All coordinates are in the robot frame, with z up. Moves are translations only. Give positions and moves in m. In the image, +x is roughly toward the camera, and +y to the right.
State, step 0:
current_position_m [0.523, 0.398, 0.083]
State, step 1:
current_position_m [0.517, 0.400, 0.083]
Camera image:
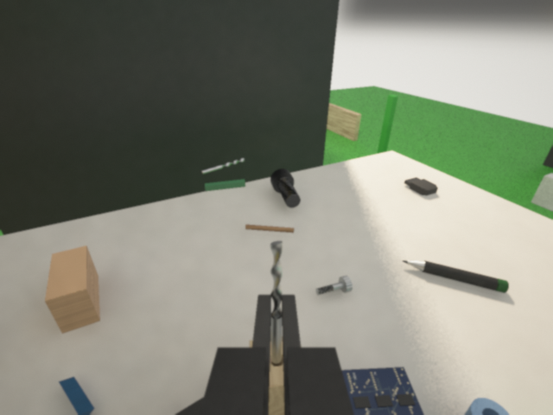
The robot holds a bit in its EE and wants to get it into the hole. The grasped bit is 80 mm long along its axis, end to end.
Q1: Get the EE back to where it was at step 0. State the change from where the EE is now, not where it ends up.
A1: [0.006, -0.002, 0.000]

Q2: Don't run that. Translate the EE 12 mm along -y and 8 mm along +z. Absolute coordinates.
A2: [0.517, 0.388, 0.091]

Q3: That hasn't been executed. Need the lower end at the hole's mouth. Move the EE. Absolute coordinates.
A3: [0.516, 0.400, 0.081]
